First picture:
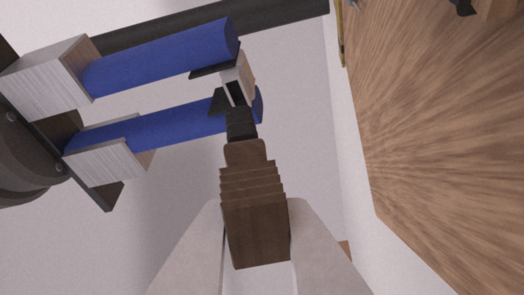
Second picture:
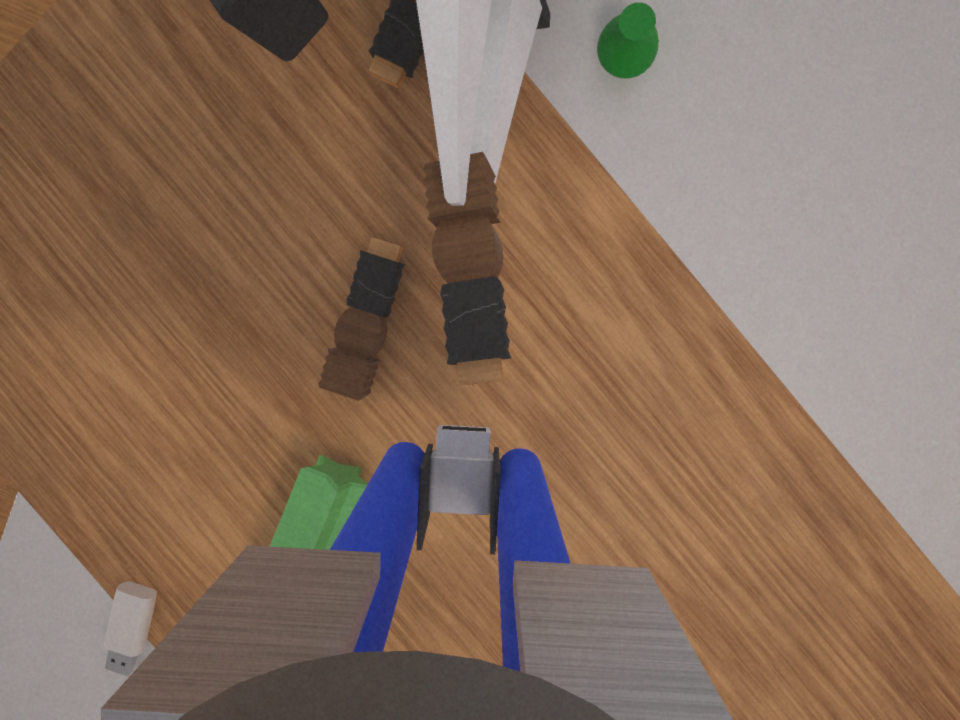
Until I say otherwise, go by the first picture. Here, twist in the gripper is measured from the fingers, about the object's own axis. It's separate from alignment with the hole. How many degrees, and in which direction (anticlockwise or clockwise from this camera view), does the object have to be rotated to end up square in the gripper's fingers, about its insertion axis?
6°, clockwise
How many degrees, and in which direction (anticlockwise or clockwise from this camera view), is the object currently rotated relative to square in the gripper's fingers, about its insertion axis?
6°, anticlockwise
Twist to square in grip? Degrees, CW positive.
+6°
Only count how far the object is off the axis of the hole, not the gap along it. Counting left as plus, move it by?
2 mm
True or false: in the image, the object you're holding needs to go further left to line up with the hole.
True
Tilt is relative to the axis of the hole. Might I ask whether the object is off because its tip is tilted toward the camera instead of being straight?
No
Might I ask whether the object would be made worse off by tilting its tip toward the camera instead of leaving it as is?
No
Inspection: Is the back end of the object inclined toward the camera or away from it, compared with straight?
The back end is inclined 12° toward the camera.
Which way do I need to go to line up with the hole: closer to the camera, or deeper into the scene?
Closer to the camera.
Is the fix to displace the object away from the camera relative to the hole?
No
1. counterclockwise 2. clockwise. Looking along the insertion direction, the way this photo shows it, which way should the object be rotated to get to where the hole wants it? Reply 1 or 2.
1
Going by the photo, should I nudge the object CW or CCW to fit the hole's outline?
Nudge it 13° CCW.
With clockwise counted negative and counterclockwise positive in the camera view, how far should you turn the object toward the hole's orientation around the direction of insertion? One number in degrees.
+13°
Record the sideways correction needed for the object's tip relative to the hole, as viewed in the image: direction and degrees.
Right, 5°
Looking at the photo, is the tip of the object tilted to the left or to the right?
To the left.
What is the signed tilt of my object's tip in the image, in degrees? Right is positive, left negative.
-5°
